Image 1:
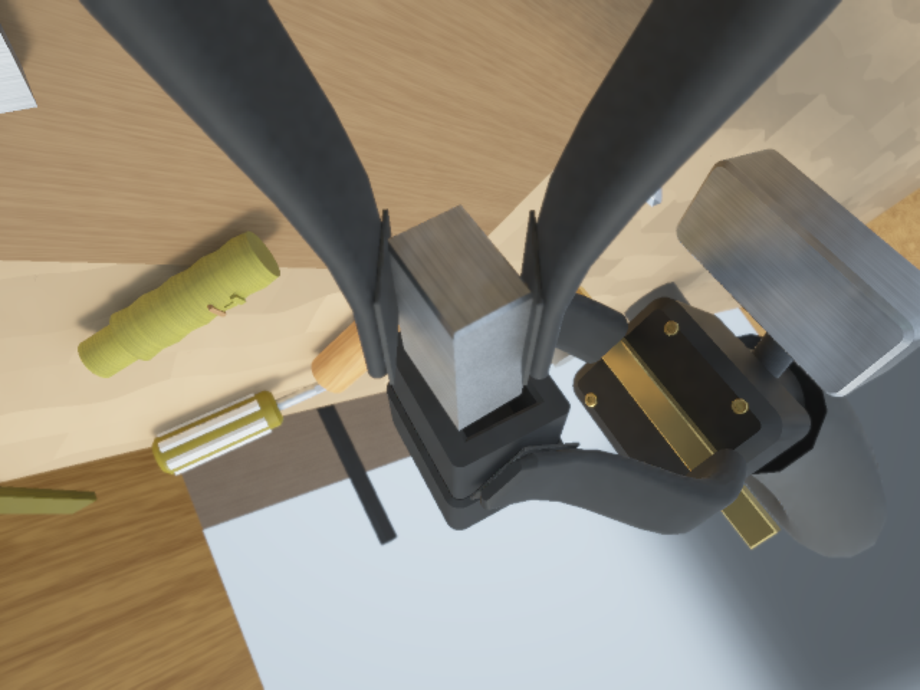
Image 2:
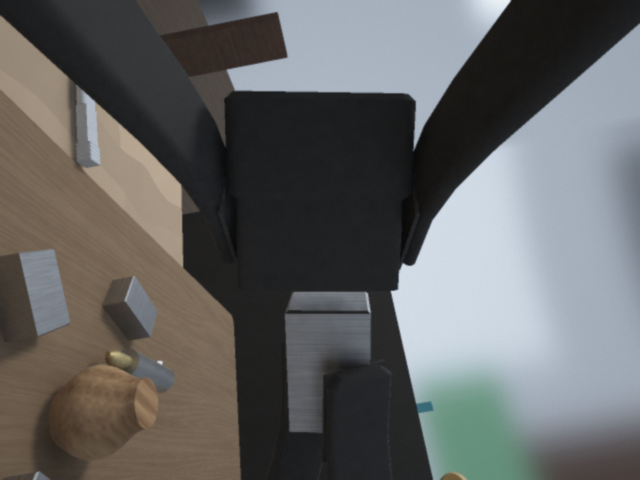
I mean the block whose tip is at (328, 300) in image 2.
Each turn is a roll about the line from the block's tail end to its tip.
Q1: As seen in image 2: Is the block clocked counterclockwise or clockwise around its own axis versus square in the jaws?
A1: Clockwise
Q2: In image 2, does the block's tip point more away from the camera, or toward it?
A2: Toward
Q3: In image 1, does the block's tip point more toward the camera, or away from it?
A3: Away
